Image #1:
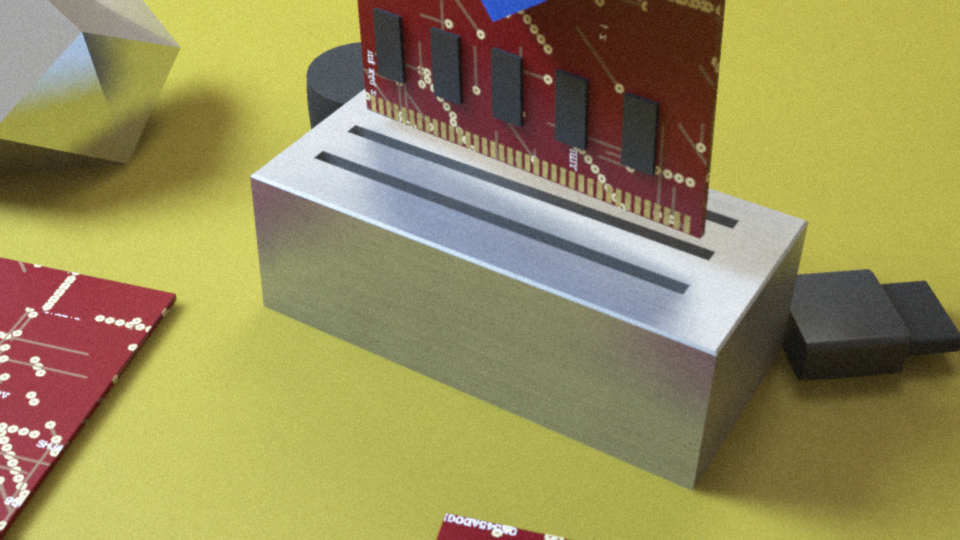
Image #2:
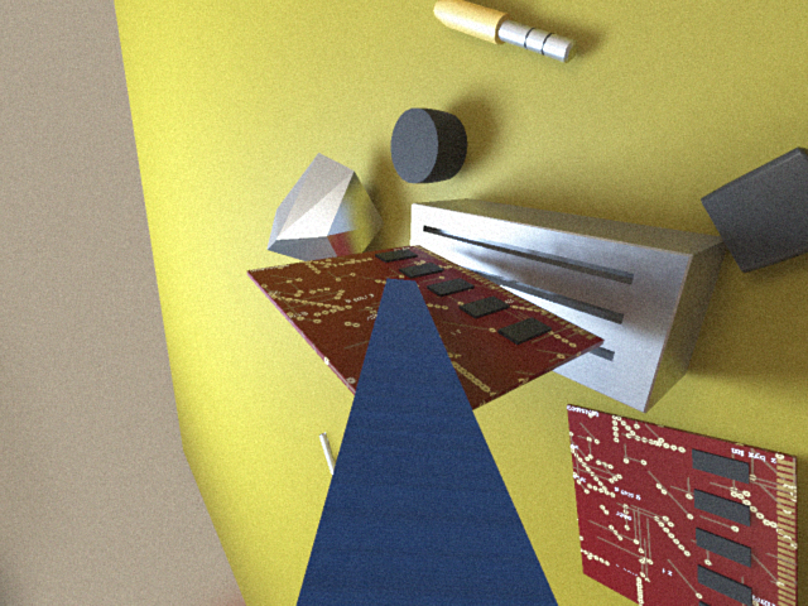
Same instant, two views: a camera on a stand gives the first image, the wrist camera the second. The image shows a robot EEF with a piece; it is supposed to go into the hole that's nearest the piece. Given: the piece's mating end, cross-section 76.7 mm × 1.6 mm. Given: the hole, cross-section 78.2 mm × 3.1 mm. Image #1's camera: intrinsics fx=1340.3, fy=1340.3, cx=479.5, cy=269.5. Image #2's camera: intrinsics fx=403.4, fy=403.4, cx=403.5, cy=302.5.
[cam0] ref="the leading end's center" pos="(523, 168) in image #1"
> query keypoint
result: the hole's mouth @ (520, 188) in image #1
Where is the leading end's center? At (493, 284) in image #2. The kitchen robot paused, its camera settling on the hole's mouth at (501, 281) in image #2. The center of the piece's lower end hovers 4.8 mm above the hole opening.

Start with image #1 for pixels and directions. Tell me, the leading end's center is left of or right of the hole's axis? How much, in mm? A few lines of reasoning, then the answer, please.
Leading end at (523, 168), hole at (520, 188)
Gap along the axis ≈ 4.8 mm
Pushed straight in, it lands at (522, 189)
Its miss has a component of 1.3 px right
Scale that way ≈ 5.29 px/mm
Offset = 1.3 / 5.29 = 0.2 mm
Answer: right, 0.2 mm
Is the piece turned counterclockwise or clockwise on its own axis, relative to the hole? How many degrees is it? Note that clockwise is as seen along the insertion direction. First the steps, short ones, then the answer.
Across its leading end, its midline runs from (375, 111) to (693, 234)
Matched to the hole, that would run from (361, 120) to (705, 221)
So it's rolled about 7° clockwise
Answer: clockwise, 7 degrees
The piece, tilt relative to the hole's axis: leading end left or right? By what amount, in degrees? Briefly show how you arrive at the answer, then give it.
Leading end at (523, 168)
30 mm back along its center line: (521, 22)
If it were straight, that would be at (530, 24)
The difference has a component of 8.6 px left
At about 5.77 px/mm, that's 8.6 / 5.77 = 1.5 mm
Its tail end leans asin(1.5 / 30) = 3° that way, so its leading end points right
Answer: right, 3 degrees
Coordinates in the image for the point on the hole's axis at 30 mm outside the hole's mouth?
(527, 48)
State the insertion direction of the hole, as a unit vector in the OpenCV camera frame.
[-0.02, 0.78, 0.62]
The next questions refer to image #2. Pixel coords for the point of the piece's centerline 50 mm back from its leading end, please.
(361, 318)
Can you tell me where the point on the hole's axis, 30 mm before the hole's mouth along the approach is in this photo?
(437, 300)
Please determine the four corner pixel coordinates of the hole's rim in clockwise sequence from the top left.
(422, 252), (623, 313), (620, 324), (421, 259)
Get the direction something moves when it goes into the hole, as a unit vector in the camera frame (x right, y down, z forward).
[0.76, -0.22, 0.61]
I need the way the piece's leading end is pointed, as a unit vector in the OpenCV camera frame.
[0.80, -0.20, 0.57]
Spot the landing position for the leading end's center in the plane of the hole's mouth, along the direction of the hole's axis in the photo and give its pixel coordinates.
(502, 281)
